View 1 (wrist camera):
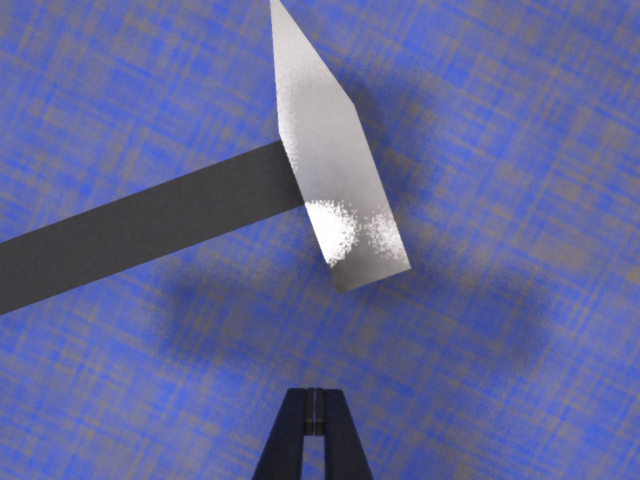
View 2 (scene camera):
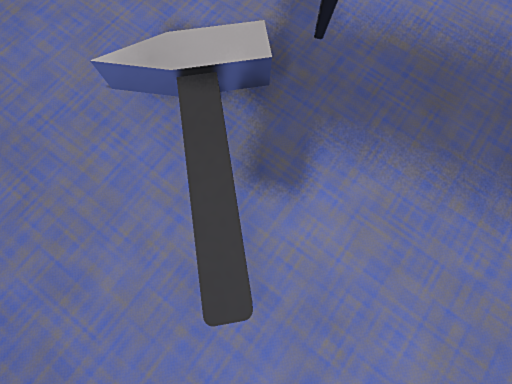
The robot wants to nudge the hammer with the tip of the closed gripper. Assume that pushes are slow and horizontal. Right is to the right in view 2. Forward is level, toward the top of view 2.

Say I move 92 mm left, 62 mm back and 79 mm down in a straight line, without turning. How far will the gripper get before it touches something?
About 72 mm
